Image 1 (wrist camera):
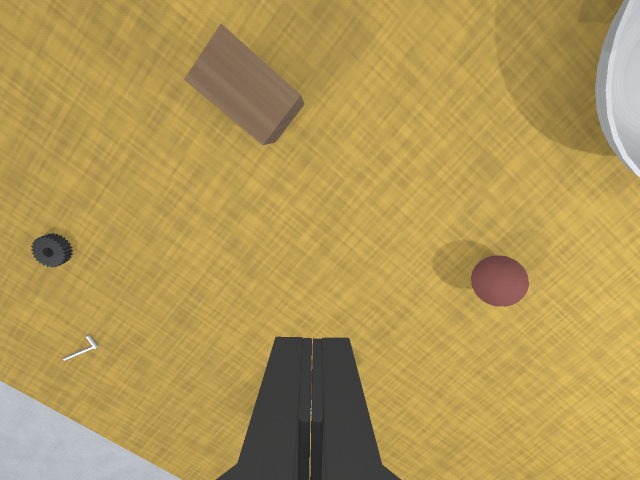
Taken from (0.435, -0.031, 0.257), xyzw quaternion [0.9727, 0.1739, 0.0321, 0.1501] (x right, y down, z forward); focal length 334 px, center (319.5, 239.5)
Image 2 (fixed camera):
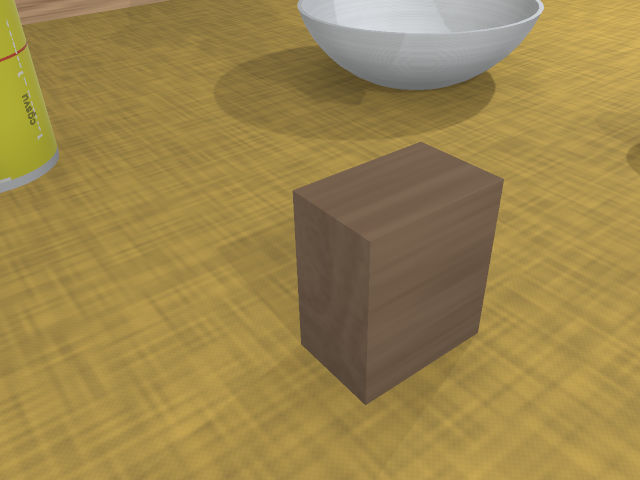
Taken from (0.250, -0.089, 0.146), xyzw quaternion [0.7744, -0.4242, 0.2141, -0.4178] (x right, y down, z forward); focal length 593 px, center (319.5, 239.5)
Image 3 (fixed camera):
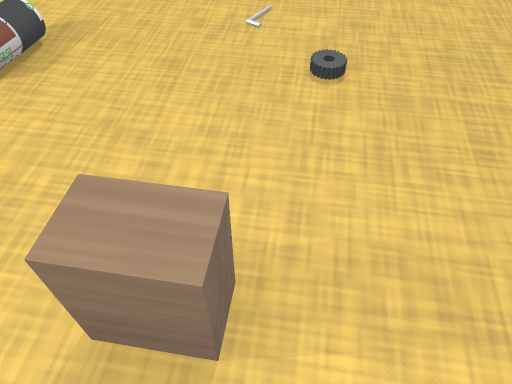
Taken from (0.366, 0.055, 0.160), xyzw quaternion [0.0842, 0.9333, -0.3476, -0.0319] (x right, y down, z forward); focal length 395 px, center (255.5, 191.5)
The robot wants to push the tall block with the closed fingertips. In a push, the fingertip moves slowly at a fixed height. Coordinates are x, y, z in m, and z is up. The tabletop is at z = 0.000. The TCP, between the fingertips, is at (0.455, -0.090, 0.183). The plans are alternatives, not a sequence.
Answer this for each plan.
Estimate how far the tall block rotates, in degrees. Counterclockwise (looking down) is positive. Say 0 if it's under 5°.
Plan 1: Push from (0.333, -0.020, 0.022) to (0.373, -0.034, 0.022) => 39
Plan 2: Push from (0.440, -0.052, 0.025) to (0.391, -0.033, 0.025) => -46
